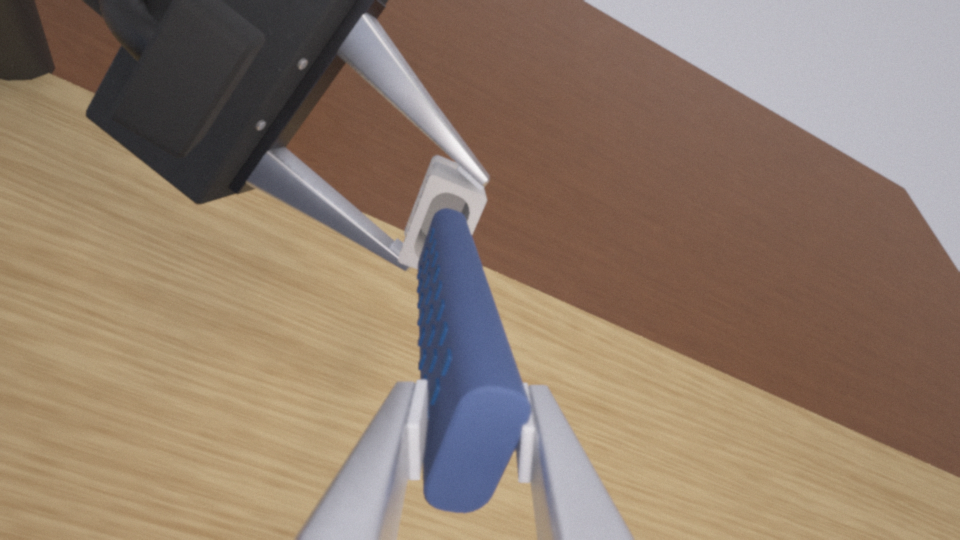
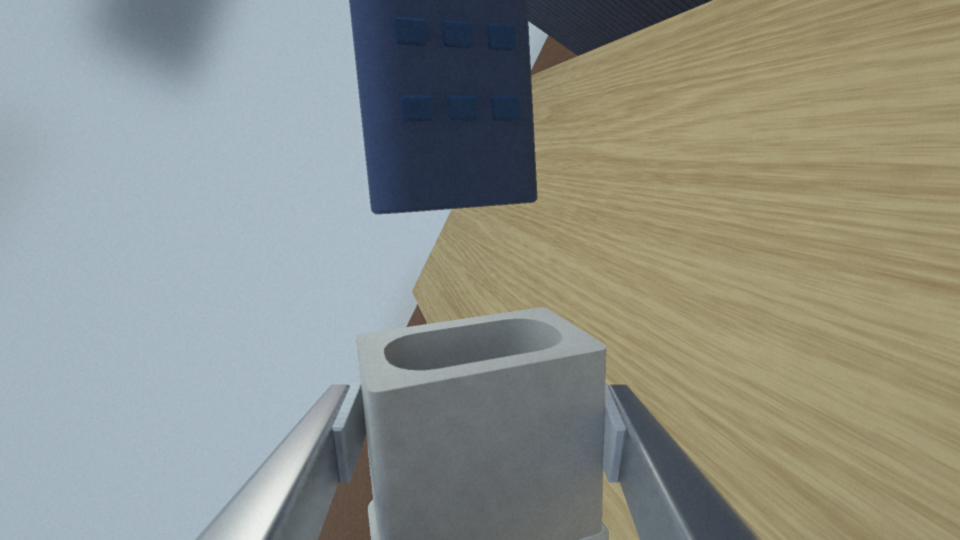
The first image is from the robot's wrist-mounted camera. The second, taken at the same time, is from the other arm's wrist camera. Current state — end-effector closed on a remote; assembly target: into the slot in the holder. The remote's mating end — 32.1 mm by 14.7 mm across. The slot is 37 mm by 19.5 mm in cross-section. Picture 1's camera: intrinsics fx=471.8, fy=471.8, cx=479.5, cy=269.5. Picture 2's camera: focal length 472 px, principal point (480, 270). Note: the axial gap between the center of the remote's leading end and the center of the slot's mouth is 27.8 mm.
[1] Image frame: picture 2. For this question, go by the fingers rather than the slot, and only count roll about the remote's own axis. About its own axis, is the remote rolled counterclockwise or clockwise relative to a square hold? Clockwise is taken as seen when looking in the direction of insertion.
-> Clockwise
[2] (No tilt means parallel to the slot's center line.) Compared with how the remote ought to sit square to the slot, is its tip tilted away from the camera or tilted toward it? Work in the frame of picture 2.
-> Toward it
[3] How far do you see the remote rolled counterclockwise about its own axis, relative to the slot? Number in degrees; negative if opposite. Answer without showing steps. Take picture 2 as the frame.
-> 3.2
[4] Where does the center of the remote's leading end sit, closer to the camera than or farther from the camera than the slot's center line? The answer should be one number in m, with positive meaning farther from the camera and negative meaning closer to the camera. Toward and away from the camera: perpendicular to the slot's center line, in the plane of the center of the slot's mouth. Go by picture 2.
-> -0.001
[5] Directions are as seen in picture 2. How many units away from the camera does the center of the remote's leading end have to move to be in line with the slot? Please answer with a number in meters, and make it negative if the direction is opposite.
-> 0.001
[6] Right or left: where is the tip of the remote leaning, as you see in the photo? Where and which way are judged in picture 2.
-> right
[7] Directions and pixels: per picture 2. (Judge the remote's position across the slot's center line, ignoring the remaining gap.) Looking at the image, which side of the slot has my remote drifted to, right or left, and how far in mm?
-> Left, 2 mm
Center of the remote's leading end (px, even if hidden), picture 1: (441, 244)
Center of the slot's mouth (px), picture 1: (441, 230)
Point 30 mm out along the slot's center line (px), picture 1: (439, 250)
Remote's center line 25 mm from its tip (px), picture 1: (445, 267)
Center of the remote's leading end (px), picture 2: (456, 208)
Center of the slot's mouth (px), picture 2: (474, 341)
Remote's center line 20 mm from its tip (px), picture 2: (448, 99)
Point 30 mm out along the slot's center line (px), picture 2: (468, 195)
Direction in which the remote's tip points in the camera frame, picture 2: [0.07, 0.99, 0.15]
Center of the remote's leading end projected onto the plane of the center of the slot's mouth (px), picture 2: (463, 342)
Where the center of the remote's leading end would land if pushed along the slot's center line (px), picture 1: (443, 225)
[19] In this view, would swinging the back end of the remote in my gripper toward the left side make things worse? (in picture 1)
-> No
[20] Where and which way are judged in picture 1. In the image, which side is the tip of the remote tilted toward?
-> Left
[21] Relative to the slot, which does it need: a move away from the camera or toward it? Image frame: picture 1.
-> away
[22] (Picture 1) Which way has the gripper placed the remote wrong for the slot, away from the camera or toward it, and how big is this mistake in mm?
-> Toward the camera, 2 mm.
